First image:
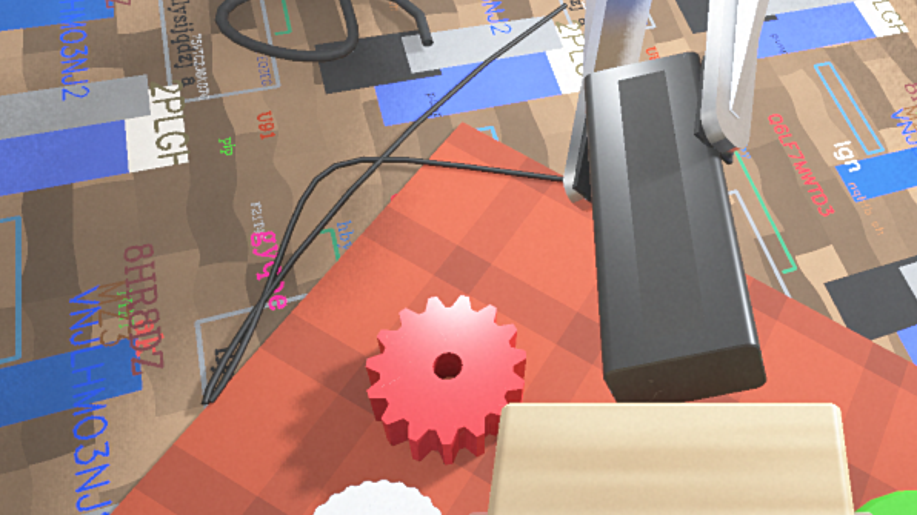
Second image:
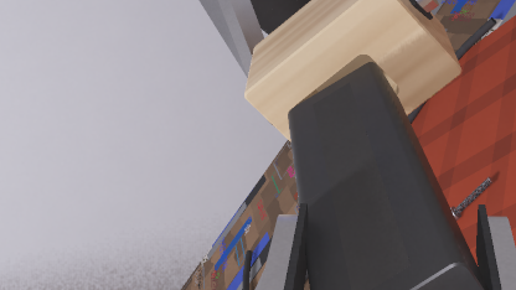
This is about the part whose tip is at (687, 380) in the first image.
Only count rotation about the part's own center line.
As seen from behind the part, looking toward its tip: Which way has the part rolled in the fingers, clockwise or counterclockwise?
Counterclockwise
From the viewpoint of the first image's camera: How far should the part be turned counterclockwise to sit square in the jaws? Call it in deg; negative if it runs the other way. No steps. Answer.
29
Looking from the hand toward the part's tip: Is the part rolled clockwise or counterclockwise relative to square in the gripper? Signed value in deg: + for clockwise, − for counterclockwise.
-29
